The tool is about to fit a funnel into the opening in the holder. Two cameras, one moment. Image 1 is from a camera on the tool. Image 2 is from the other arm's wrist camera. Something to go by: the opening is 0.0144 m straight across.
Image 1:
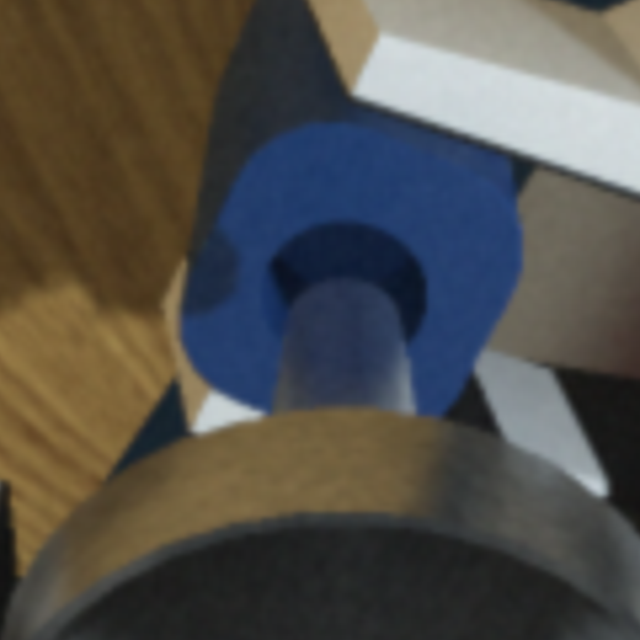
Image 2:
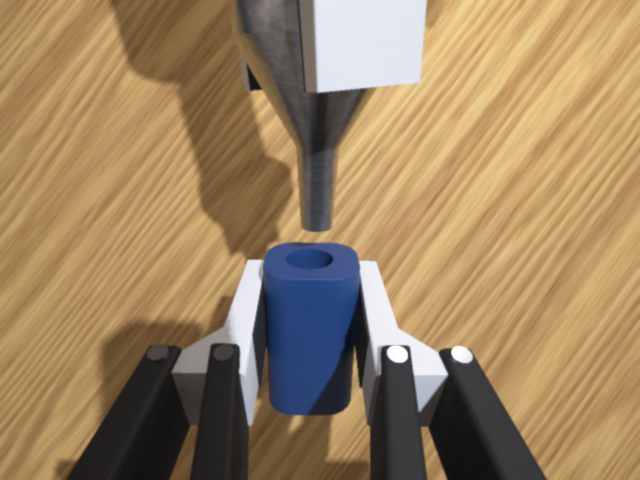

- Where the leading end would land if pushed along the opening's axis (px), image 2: (316, 257)

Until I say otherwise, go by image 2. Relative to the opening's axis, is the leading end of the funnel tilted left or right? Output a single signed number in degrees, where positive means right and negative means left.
0

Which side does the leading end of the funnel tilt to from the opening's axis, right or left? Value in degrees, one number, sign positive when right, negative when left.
0
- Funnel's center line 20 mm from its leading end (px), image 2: (317, 157)
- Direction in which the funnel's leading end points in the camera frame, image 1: [-0.01, -0.50, 0.87]
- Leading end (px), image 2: (316, 226)
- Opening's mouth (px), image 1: (344, 297)

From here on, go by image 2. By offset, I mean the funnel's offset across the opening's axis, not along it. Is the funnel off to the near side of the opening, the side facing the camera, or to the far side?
far

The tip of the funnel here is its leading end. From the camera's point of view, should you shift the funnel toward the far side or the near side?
The near side
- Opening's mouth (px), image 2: (309, 258)
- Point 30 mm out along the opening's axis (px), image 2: (310, 158)
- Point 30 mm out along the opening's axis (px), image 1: (343, 486)
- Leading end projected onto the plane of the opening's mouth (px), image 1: (343, 275)
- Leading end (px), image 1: (343, 330)

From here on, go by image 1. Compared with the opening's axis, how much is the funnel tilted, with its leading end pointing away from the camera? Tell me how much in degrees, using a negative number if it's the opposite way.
0
